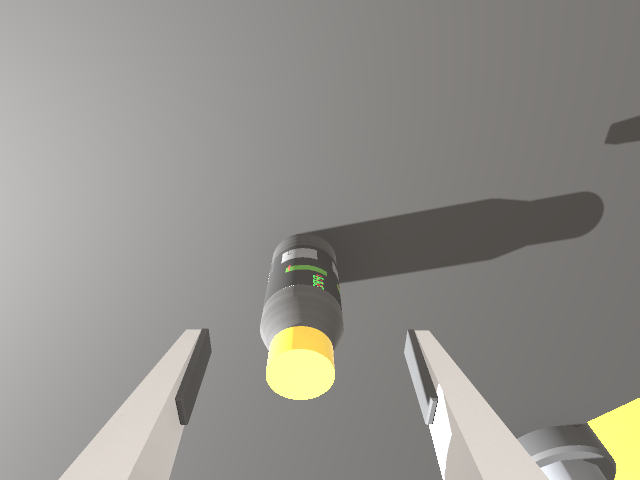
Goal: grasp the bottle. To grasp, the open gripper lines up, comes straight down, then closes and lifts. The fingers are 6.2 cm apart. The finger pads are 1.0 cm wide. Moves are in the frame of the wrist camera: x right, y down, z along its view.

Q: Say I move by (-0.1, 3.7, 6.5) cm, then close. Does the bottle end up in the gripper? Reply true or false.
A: false

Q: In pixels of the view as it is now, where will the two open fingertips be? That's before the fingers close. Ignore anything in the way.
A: (246, 380) and (373, 380)

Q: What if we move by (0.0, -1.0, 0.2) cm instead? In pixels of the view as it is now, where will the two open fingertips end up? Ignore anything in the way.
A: (212, 308) and (404, 309)

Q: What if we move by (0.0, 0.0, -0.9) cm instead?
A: (201, 347) and (412, 348)

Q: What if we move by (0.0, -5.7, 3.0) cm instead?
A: (232, 176) and (388, 178)

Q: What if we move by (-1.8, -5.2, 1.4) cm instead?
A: (170, 180) and (346, 183)
